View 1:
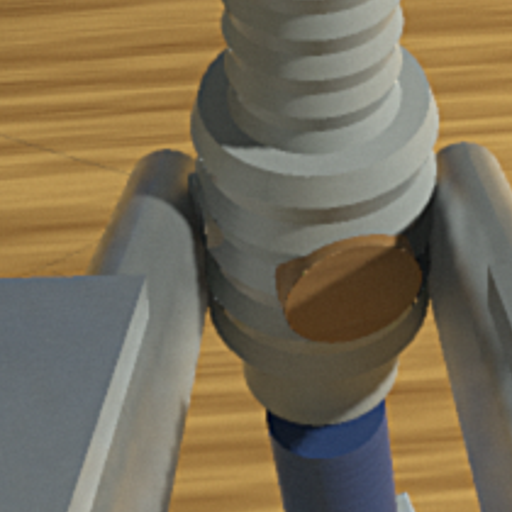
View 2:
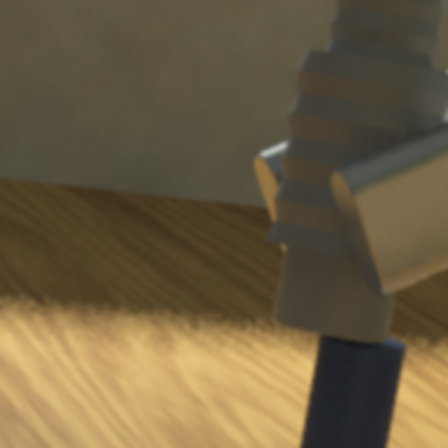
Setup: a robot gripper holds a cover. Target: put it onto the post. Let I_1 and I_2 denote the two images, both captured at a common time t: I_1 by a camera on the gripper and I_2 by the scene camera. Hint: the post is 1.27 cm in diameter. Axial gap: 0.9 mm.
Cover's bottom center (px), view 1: (320, 362)
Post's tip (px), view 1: (325, 409)
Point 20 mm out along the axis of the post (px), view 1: (304, 279)
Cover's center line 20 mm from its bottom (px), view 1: (317, 236)
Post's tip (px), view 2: (363, 340)
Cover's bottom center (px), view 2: (329, 331)
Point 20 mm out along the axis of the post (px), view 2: (387, 205)
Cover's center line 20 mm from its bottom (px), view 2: (354, 194)
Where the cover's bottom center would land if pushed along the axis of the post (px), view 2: (327, 337)
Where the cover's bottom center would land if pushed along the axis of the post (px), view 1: (321, 368)
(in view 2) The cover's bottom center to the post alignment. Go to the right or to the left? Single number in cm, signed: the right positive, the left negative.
0.51
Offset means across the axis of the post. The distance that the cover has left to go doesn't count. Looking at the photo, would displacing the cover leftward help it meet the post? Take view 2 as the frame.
No
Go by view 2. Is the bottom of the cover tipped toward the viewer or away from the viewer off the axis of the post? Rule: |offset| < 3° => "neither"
Toward
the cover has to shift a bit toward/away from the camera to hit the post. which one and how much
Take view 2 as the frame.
away, 2.6 mm
